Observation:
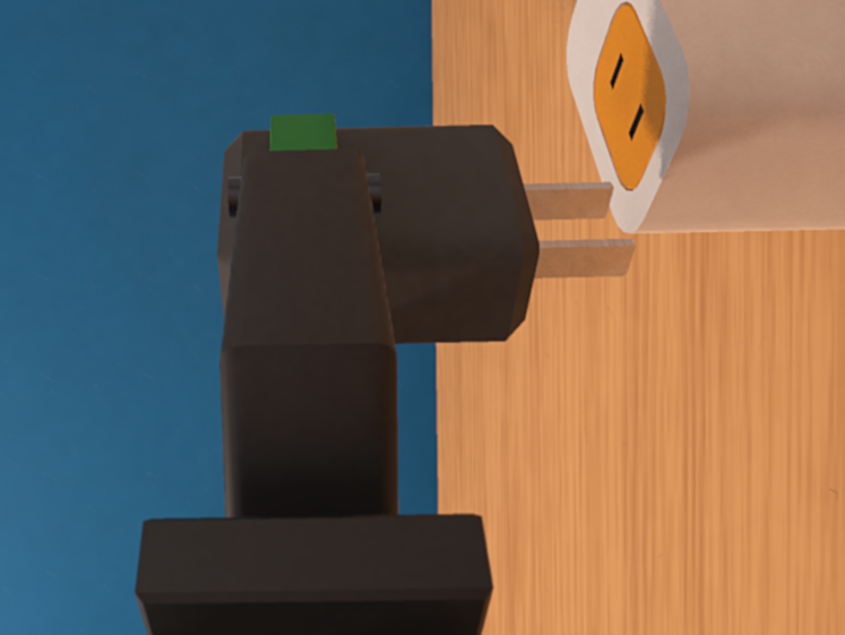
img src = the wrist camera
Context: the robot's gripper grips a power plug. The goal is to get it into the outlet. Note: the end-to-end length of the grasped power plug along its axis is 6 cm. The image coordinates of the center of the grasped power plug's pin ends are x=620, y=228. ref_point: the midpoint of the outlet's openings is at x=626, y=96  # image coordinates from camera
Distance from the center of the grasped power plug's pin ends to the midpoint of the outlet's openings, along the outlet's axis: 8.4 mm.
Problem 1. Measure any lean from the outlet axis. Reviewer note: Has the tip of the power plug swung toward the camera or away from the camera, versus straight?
The tip has swung 3° toward the camera.
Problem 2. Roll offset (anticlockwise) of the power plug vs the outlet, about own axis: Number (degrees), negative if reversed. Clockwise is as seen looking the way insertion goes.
7
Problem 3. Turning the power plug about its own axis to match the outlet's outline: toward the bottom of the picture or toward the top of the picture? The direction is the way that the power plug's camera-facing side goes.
down
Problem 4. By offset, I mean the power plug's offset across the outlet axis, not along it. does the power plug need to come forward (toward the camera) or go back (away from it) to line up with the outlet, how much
back, 19.8 mm
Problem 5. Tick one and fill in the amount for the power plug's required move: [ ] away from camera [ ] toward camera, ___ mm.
Away from camera, 19.8 mm
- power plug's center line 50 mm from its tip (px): x=289, y=235
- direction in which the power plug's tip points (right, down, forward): [1.00, -0.02, -0.02]
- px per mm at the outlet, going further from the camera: 2.3
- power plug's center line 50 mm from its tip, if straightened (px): x=289, y=234
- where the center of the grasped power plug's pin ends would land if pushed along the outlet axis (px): x=674, y=226
